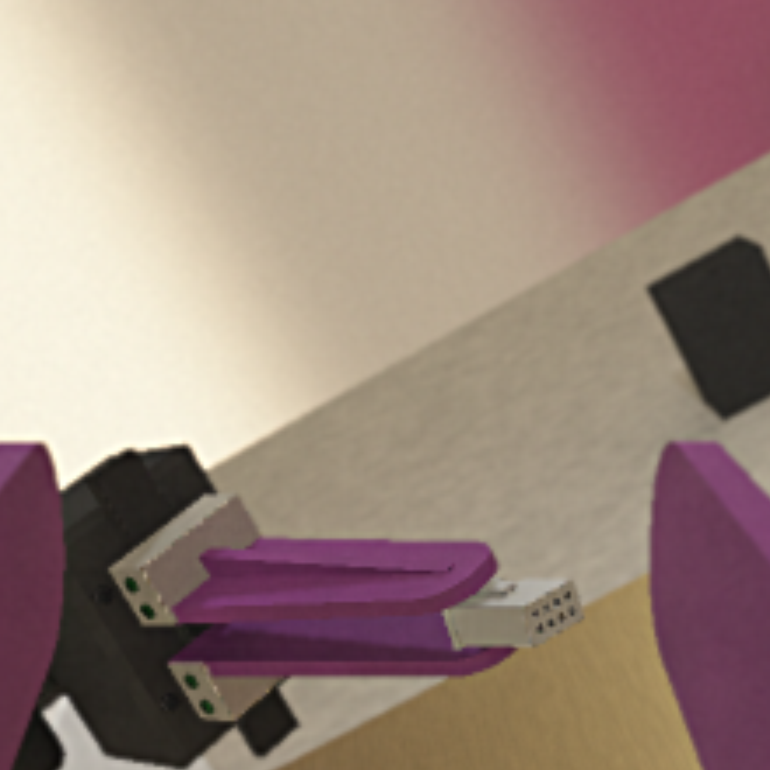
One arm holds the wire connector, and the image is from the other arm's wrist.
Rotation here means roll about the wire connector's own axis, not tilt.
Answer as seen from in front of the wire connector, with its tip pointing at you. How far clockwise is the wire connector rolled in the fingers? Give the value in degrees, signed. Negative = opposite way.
13.2
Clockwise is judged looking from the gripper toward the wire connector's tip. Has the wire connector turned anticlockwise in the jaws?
Yes
